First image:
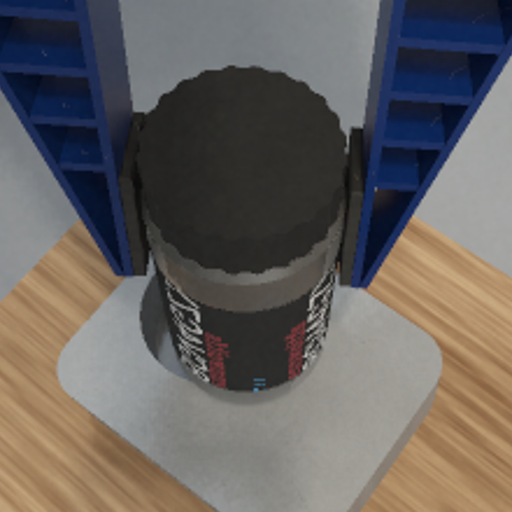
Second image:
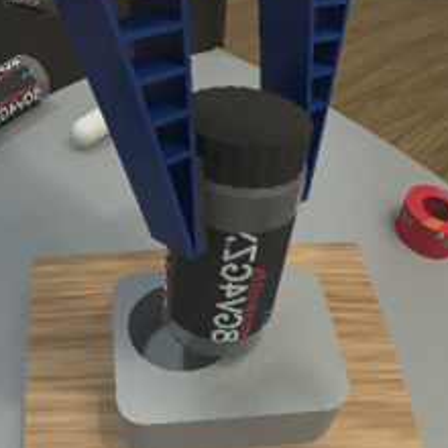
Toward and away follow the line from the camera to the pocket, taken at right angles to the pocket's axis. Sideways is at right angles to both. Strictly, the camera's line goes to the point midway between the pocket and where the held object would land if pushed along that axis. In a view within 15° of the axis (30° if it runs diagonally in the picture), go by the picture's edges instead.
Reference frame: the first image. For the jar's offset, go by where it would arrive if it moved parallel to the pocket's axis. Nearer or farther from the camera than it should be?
nearer
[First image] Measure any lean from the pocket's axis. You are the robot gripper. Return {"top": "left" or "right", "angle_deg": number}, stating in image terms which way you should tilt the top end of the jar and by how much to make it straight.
{"top": "left", "angle_deg": 6.9}
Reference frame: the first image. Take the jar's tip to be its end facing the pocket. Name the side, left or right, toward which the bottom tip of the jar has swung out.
left
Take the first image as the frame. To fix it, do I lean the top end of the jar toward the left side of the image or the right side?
Left side
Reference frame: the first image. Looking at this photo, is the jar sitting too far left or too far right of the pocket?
It's sitting too far right.
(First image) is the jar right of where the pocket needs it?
yes
